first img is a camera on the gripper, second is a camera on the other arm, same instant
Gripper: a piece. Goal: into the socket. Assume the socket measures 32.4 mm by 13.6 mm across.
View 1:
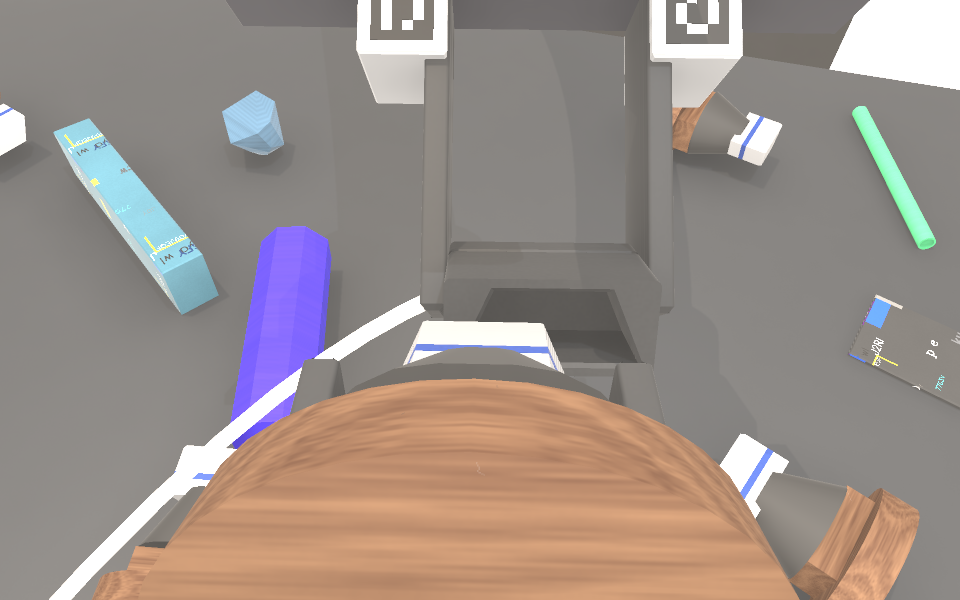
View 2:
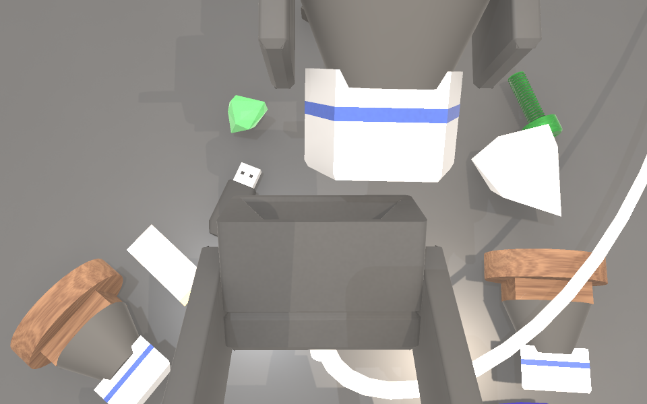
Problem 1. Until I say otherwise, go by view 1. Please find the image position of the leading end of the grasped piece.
(482, 355)
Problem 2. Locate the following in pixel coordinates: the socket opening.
(550, 328)
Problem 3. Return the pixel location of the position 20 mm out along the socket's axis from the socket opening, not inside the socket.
(562, 377)
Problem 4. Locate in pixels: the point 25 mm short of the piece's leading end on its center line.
(479, 429)
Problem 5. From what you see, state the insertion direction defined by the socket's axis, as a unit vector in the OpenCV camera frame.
[0.00, -0.34, 0.94]
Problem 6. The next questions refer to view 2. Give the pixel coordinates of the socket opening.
(322, 207)
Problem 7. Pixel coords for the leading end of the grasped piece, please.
(382, 174)
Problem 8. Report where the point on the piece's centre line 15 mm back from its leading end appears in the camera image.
(387, 96)
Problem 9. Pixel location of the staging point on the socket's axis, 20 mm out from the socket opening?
(321, 103)
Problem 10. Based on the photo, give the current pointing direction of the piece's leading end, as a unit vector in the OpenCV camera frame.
[-0.02, 0.96, 0.29]
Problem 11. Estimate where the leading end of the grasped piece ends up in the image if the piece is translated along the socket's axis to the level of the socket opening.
(381, 203)
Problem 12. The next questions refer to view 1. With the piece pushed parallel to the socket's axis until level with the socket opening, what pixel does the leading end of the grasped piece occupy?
(482, 341)
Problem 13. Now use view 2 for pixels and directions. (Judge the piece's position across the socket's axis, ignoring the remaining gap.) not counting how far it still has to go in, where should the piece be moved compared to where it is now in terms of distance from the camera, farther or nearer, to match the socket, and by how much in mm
nearer, 3.4 mm
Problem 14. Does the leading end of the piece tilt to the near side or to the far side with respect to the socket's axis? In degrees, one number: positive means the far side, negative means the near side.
-0.2
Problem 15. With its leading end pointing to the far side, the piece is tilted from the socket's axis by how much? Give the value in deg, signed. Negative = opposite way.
-0.2
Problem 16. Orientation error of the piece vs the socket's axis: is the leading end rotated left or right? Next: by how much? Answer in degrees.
1.2° left
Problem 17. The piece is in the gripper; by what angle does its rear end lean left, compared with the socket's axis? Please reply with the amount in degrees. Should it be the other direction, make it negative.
-1.2
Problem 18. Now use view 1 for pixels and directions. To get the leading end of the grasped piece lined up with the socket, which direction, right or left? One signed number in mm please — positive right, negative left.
+12.3
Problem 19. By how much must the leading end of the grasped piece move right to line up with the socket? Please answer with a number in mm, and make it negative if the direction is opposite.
+12.3
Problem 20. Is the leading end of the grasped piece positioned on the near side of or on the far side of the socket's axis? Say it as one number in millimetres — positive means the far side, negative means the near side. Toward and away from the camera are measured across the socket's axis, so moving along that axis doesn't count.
+0.9
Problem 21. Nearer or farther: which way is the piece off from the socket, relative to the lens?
Farther
